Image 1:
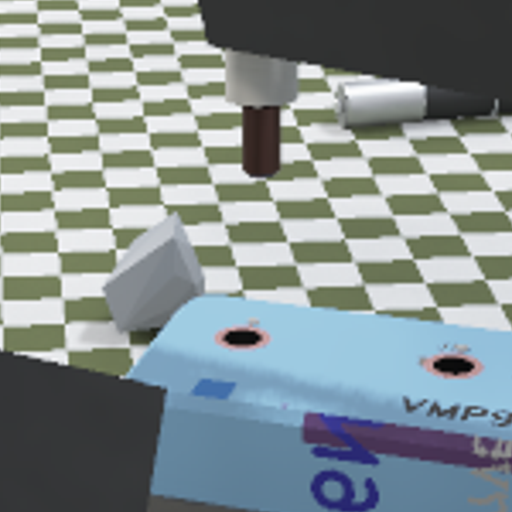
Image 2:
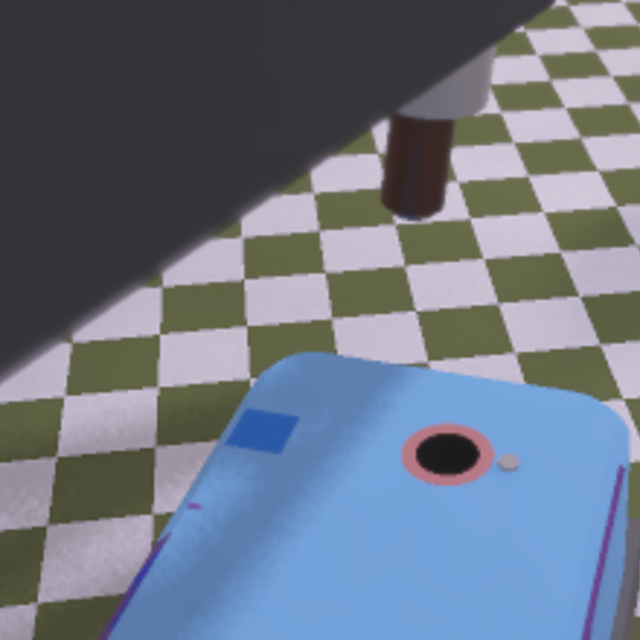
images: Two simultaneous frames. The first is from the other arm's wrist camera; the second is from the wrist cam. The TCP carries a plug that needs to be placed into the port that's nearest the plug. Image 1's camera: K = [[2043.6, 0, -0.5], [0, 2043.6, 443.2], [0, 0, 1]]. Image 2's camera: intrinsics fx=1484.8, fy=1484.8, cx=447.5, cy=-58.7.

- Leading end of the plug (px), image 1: (261,175)
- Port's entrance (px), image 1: (242,338)
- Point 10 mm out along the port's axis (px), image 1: (243,277)
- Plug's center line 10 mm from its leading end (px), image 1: (261,106)
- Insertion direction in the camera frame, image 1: [0.04, 0.88, 0.47]
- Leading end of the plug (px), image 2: (410,209)
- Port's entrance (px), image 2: (447,454)
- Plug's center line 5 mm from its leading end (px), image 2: (417,156)
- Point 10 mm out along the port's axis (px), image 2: (447,363)
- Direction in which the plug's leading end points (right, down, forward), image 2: [-0.12, 0.94, 0.32]
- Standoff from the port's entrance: 27.3 mm
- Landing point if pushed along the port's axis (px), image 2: (413,473)
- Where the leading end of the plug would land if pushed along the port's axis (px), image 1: (258,347)
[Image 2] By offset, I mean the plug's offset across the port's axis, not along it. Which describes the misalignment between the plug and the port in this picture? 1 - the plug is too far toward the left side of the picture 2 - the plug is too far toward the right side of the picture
1
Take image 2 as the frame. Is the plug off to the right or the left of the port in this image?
The left
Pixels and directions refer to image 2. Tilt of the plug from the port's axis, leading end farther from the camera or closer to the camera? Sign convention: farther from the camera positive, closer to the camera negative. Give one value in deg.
-1
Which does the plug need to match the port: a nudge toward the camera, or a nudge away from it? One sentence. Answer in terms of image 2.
It needs a nudge away from the camera.
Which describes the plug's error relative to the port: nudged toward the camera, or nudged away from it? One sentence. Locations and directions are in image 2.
It's nudged toward the camera.
